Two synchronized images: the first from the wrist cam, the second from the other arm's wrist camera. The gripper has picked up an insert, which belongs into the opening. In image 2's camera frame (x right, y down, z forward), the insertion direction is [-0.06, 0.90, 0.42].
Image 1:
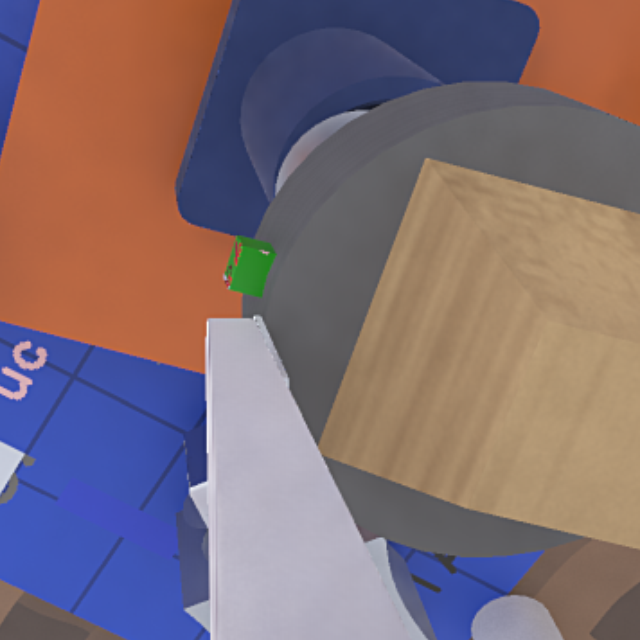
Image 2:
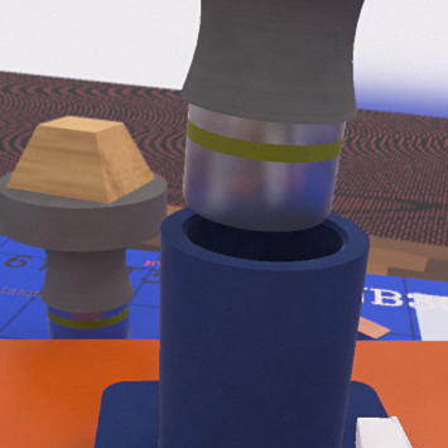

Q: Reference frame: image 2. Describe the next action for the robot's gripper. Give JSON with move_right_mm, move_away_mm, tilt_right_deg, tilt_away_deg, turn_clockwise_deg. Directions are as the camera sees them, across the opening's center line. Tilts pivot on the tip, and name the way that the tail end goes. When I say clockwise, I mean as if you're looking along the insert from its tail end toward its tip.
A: {"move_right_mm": 2.1, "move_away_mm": -5.8, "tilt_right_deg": -3, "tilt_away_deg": 2, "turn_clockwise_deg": 0}
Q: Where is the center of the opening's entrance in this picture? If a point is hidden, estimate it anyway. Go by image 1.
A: (386, 186)
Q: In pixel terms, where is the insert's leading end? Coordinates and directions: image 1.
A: (357, 190)
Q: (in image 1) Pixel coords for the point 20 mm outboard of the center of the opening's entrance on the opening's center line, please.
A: (419, 225)
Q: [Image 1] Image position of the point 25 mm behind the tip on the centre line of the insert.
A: (402, 237)
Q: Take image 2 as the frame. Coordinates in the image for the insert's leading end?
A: (256, 205)
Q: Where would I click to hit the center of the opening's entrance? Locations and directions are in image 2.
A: (265, 230)
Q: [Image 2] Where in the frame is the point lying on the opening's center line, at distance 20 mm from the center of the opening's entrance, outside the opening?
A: (272, 129)
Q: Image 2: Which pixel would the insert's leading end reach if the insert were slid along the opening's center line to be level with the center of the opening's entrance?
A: (255, 220)
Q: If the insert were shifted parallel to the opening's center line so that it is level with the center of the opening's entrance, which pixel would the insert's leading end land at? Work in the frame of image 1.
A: (353, 184)
